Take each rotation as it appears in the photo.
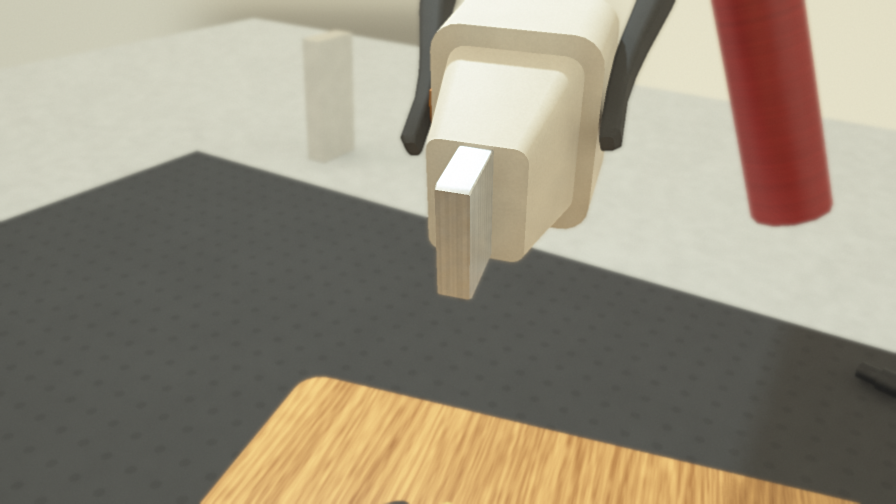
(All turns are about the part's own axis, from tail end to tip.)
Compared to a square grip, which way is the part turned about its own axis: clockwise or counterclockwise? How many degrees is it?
clockwise, 10°
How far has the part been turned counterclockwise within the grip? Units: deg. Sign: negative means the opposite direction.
-10
